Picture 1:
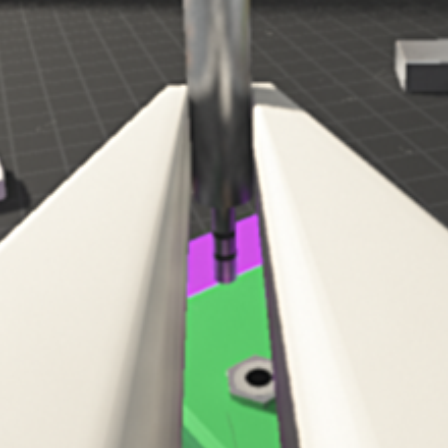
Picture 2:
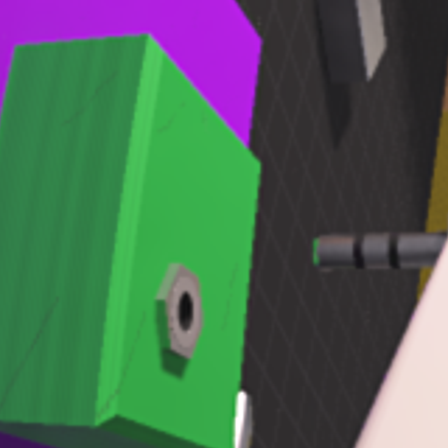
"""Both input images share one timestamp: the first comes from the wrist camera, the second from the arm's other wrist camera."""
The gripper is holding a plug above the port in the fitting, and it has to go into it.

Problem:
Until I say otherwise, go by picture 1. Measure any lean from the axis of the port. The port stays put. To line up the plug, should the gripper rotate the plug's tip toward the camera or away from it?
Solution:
Rotate the tip 3° away from the camera.

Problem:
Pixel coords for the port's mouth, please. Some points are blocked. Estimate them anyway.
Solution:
[258, 377]

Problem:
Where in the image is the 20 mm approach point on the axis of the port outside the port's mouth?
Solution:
[254, 261]

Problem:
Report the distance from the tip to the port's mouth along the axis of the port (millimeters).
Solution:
14.1 mm

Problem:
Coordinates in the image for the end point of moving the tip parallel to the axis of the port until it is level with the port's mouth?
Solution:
[229, 359]

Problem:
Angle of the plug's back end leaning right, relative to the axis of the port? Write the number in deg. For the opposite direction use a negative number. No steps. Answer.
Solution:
+1

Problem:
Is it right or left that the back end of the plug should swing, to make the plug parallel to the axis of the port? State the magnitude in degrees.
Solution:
Left, 1 deg

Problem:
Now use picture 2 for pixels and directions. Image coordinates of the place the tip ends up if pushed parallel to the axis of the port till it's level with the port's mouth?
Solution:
[187, 253]

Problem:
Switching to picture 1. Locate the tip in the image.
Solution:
[225, 280]

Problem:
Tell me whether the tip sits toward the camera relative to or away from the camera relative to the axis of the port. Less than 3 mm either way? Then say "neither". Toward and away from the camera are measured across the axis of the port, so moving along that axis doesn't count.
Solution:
Away

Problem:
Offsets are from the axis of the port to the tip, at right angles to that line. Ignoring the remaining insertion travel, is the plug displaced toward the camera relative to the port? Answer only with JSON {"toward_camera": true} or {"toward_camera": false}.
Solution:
{"toward_camera": false}

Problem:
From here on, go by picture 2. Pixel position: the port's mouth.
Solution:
[185, 312]

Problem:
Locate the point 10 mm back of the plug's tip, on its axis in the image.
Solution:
[414, 250]

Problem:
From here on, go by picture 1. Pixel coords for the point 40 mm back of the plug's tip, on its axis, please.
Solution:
[217, 16]

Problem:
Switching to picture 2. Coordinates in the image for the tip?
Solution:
[316, 252]

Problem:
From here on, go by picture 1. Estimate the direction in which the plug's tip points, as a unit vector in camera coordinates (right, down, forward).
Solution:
[0.03, 0.95, 0.31]

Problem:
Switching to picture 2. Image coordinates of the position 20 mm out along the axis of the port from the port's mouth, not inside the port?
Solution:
[371, 313]
